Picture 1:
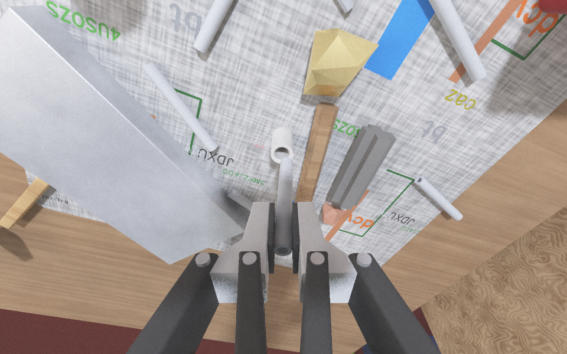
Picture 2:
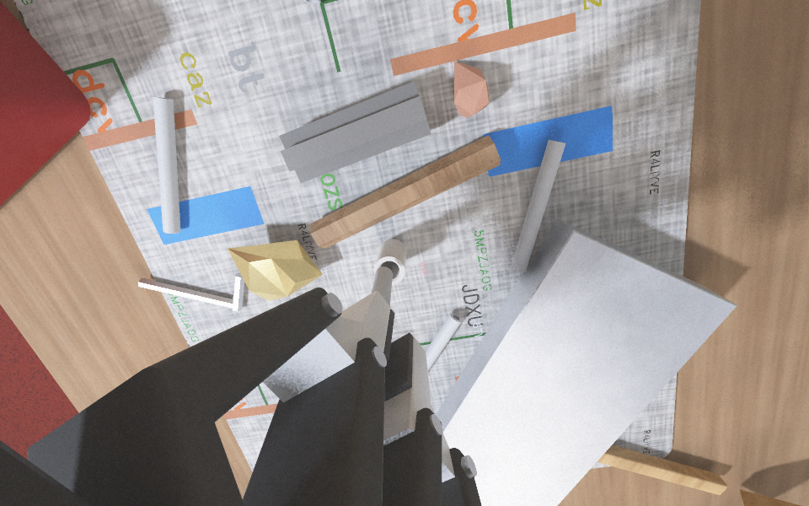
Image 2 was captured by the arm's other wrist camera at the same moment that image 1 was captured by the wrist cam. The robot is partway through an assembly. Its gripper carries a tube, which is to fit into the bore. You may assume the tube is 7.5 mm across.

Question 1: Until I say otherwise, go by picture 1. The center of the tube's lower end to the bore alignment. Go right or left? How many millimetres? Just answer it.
2.8 mm left

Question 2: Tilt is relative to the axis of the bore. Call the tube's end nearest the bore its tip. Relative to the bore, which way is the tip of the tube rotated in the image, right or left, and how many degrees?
Right, 2 degrees

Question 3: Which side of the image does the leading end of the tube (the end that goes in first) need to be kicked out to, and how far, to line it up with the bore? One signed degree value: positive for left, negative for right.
2°
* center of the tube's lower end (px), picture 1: [286, 162]
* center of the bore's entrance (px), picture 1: [281, 154]
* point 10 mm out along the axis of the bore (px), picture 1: [281, 163]
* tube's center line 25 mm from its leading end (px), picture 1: [285, 189]
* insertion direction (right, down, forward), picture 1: [0.00, -0.59, 0.81]
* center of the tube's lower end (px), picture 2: [383, 274]
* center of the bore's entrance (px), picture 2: [389, 271]
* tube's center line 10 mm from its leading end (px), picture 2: [382, 285]
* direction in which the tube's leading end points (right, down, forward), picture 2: [0.00, -0.37, 0.93]
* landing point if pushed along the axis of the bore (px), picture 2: [385, 266]
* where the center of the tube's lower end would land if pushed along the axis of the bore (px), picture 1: [286, 154]

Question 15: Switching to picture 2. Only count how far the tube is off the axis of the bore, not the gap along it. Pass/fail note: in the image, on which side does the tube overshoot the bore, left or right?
Left

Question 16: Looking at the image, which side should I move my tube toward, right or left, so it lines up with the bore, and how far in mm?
Right, 2.1 mm
